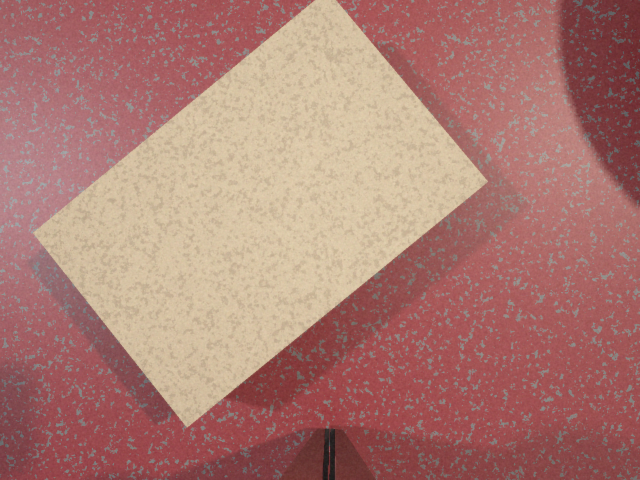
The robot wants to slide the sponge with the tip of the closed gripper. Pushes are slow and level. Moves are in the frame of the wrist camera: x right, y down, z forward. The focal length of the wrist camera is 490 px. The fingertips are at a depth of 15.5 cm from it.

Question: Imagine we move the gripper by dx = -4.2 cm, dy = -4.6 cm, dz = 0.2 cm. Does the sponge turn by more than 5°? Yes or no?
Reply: Yes

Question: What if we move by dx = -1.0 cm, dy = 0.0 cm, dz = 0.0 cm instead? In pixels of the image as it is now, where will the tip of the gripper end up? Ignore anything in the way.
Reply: (298, 434)
